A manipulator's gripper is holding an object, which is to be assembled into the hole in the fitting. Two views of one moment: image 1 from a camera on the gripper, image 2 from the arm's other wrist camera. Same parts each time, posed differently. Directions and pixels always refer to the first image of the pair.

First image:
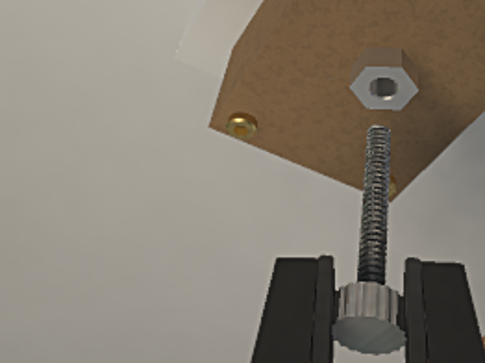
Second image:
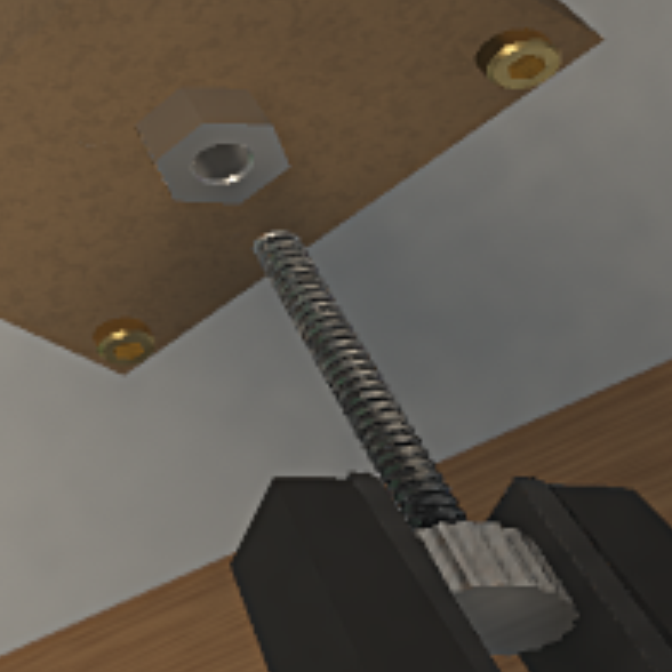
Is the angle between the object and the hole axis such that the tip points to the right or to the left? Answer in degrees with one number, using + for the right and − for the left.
2
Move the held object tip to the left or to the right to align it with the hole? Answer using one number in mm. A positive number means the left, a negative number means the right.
-1
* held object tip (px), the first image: (379, 131)
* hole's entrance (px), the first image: (383, 88)

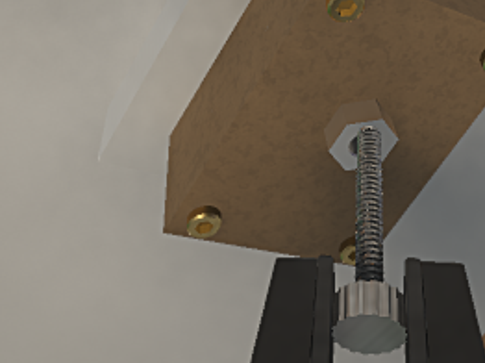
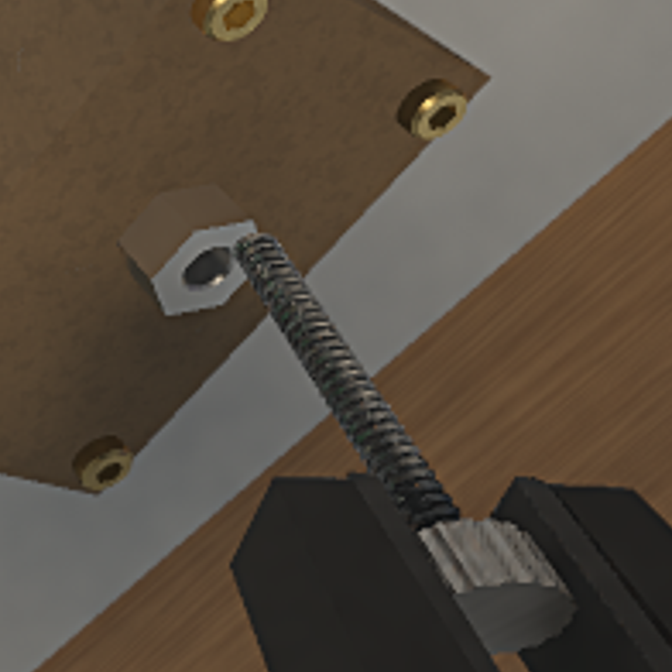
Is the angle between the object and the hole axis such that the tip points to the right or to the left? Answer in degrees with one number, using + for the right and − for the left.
15
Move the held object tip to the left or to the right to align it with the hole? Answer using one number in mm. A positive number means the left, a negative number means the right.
1
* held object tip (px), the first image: (369, 133)
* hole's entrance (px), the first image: (364, 145)

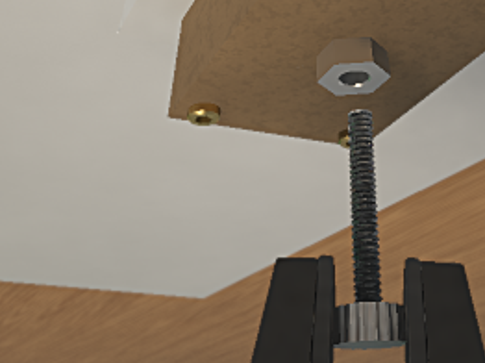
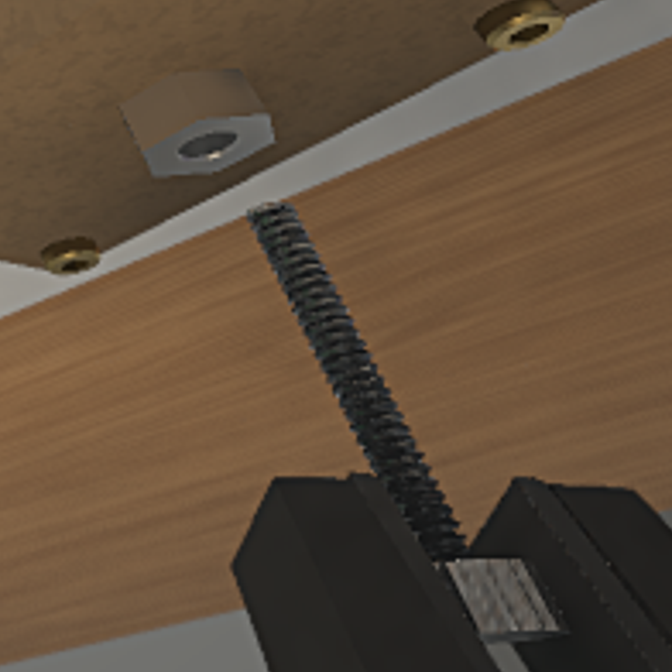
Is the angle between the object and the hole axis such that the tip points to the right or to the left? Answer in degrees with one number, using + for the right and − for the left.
3
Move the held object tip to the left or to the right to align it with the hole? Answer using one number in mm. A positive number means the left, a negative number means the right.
0
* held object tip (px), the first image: (360, 113)
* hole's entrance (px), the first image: (354, 79)

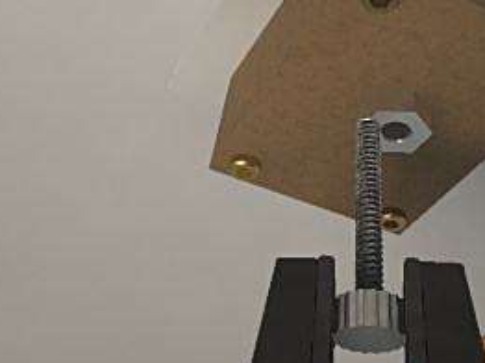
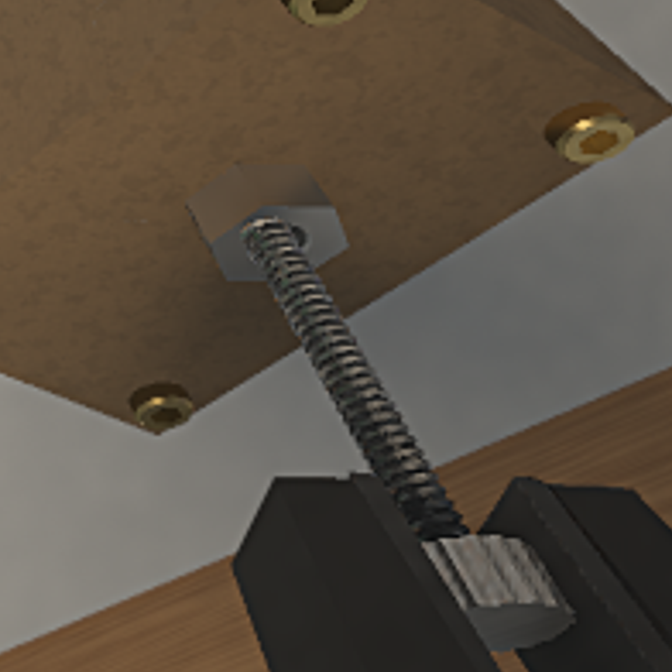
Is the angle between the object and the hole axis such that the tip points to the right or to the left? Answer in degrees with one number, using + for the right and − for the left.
0
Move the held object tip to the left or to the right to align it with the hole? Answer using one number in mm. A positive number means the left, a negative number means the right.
-5
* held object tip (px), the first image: (368, 124)
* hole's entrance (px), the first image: (395, 132)
